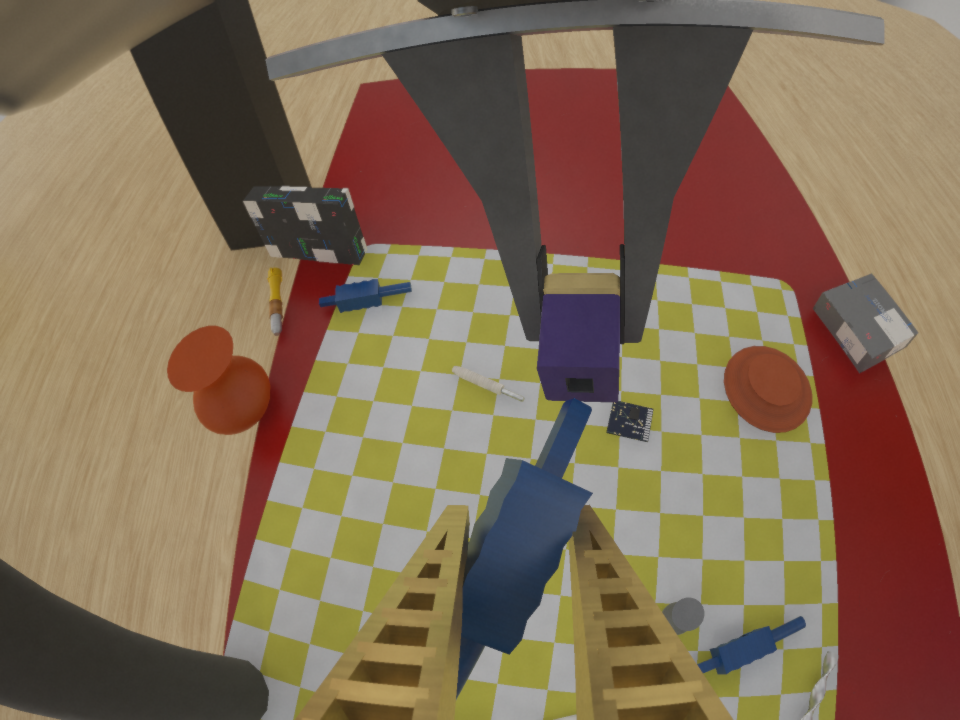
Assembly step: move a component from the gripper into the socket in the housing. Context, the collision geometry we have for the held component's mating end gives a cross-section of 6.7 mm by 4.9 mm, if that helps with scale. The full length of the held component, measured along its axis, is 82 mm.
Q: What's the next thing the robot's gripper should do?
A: Tilt the component's back end 20° right and 9° to the near side, pivoting on its leading end. Roll it 25° counterclockwise, as seen from its back end. Then slide it straight in.
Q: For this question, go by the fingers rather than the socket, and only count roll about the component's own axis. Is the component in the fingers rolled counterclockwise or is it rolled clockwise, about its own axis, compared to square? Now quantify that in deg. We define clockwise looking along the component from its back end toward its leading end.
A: Clockwise, 13°
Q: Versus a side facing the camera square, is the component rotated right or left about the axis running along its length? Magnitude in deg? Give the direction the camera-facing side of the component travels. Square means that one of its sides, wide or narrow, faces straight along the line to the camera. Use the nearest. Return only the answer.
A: Right, 15°
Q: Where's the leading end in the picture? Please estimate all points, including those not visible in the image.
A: (578, 403)
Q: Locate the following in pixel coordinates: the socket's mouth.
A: (579, 385)
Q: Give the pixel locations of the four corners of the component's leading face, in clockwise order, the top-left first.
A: (566, 400), (574, 398), (591, 406), (582, 408)
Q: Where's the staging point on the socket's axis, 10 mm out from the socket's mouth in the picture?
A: (577, 427)
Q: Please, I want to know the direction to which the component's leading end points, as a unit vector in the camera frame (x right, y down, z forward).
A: [0.43, -0.88, 0.20]
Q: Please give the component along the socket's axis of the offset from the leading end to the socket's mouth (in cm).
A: 0.4 cm
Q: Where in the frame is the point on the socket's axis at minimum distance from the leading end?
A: (578, 404)
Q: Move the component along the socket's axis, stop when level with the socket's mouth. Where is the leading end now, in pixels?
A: (579, 385)
